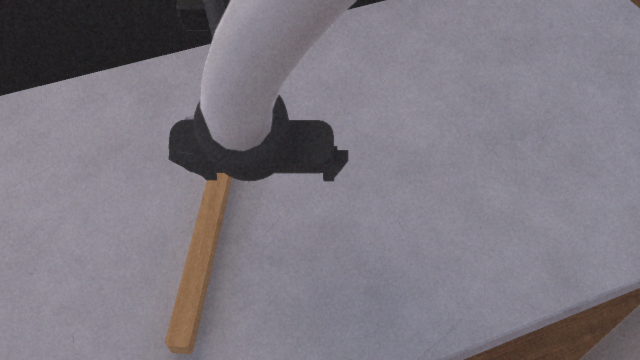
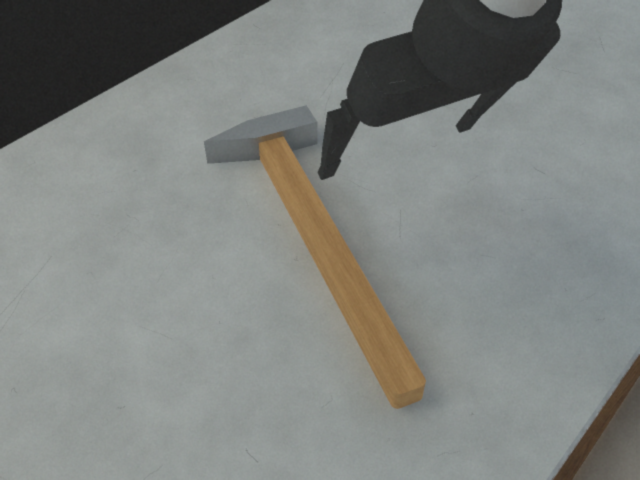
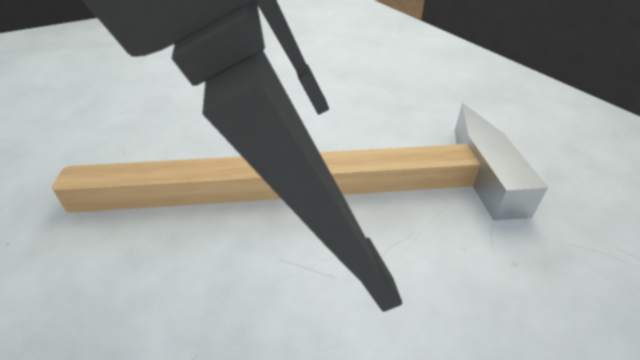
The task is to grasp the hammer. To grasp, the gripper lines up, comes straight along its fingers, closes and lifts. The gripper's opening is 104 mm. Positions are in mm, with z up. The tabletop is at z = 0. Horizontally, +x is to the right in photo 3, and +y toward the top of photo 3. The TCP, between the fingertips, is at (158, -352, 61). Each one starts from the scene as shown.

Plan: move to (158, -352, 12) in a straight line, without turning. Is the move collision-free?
No.

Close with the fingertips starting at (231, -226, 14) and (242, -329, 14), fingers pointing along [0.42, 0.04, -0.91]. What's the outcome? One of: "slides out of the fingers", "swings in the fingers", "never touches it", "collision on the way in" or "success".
success

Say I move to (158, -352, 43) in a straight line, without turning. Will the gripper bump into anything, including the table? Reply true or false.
false

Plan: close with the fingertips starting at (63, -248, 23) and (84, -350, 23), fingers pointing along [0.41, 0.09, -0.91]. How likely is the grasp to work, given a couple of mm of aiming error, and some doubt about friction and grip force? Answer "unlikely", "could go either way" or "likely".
unlikely

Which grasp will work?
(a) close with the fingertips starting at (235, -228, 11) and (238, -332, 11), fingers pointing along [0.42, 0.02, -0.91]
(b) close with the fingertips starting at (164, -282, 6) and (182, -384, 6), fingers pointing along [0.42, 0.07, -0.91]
(a)

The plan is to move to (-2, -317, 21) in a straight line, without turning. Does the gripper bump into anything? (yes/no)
no

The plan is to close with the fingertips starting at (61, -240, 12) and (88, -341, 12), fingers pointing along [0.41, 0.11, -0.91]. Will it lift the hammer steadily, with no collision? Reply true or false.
false

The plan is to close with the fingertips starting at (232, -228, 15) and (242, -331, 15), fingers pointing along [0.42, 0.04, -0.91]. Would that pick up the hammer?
Yes

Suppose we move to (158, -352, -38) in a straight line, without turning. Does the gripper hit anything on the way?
Yes

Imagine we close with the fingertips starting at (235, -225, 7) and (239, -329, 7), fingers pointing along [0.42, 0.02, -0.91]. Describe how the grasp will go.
It's held firmly, and lifts cleanly.

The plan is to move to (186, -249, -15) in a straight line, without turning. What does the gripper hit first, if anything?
The table

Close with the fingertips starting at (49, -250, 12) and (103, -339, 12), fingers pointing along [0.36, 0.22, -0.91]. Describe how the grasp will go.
It swings in the fingers, since they grip too far from its center of mass.

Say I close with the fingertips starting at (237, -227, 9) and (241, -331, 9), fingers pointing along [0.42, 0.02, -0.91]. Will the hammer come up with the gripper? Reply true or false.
true

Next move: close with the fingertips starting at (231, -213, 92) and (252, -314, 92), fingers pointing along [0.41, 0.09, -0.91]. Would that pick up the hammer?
No
